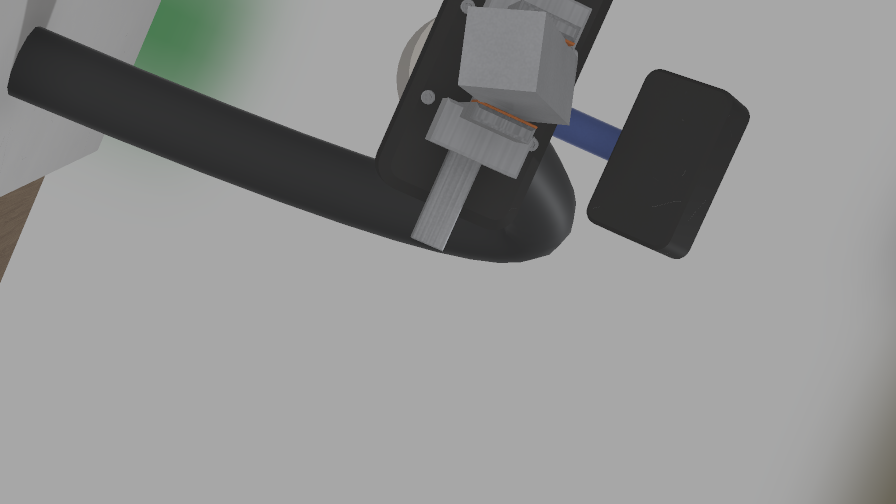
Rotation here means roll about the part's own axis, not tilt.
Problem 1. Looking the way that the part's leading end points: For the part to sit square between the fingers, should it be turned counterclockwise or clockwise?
counterclockwise

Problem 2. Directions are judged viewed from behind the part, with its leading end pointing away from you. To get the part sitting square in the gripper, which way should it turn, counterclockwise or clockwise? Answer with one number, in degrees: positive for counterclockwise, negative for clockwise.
17

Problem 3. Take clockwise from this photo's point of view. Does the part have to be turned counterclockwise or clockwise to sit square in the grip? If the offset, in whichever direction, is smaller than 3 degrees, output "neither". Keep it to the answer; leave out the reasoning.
clockwise

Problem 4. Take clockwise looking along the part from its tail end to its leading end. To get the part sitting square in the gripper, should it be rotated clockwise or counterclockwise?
counterclockwise
